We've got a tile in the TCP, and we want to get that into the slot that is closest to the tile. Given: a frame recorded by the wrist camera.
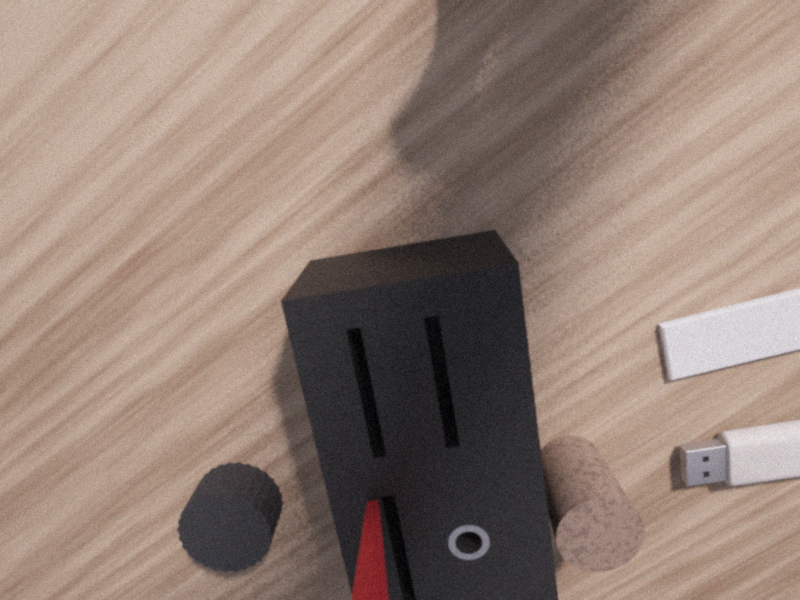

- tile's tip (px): (379, 566)
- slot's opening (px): (399, 551)
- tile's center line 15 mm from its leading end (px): (377, 597)
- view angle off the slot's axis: 40 degrees
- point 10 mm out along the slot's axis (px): (398, 581)
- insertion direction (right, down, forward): [0.02, -0.29, 0.96]
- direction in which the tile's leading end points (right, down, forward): [0.00, 0.00, 1.00]
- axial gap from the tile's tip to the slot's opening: 4.9 mm
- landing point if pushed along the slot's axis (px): (380, 552)
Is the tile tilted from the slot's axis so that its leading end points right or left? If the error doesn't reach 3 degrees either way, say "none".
none
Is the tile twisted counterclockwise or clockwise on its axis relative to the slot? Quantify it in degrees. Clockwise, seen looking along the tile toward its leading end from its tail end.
clockwise, 4 degrees
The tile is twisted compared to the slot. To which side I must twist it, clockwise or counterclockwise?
Counterclockwise
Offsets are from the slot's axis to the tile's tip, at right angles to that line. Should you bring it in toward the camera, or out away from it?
In toward the camera
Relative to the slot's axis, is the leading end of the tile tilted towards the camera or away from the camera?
away
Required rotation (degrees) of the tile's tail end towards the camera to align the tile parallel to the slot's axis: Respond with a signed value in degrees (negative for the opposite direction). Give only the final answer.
-17
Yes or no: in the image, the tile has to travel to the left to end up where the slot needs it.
No
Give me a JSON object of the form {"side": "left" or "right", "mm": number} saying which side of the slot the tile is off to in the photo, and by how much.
{"side": "left", "mm": 4.7}
